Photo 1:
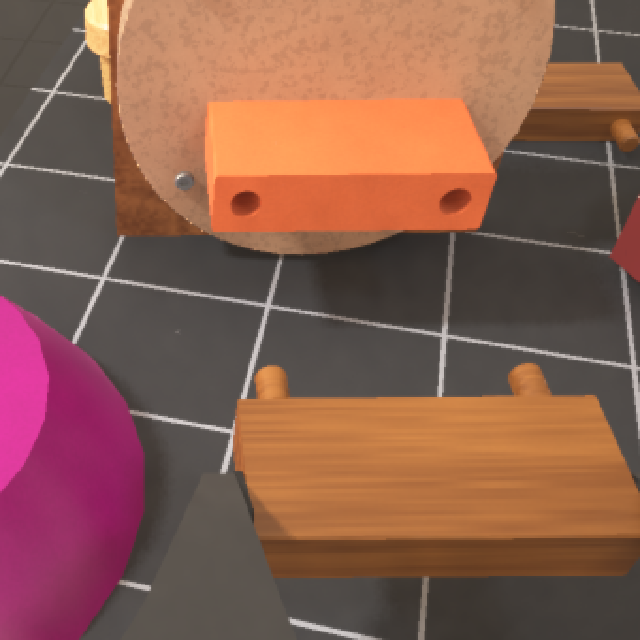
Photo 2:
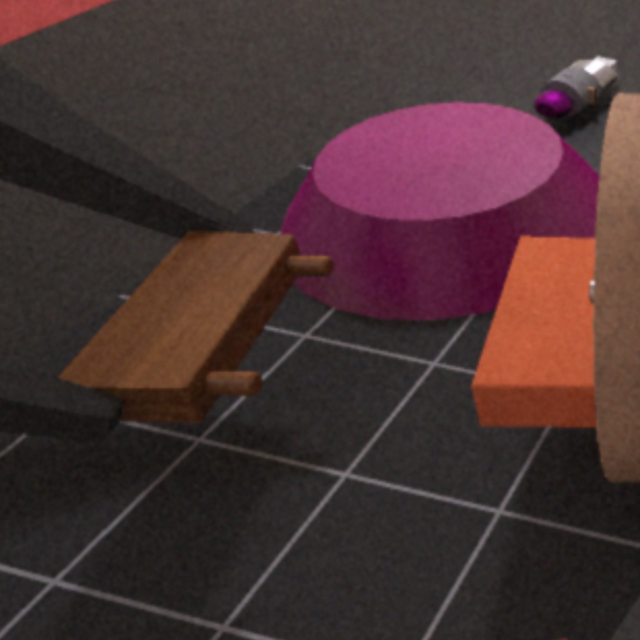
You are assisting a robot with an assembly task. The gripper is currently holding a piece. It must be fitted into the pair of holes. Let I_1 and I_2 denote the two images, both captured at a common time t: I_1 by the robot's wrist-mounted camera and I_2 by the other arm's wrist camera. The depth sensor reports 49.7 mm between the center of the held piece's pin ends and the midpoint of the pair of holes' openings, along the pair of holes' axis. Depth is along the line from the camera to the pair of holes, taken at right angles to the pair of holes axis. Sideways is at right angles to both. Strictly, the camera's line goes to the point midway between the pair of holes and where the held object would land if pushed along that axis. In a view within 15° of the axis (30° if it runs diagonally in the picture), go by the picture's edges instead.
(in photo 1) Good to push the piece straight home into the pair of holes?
Yes. It's lined up and straight, so guide it straight in.
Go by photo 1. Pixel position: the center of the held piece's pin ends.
[396, 373]
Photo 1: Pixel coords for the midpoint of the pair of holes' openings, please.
[350, 203]
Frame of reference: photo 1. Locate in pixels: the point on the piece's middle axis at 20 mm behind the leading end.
[420, 463]
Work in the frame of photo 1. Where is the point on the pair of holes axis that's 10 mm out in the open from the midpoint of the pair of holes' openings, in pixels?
[357, 232]
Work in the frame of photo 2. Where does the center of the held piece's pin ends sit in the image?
[297, 320]
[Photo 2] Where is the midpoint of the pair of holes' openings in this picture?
[502, 322]
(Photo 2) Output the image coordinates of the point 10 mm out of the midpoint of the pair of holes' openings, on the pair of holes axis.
[462, 322]
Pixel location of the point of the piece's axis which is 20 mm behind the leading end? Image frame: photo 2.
[212, 318]
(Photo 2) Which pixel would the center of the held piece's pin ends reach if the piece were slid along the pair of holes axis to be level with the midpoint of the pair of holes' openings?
[502, 324]
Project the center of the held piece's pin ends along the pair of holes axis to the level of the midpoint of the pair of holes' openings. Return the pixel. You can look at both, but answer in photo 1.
[352, 203]
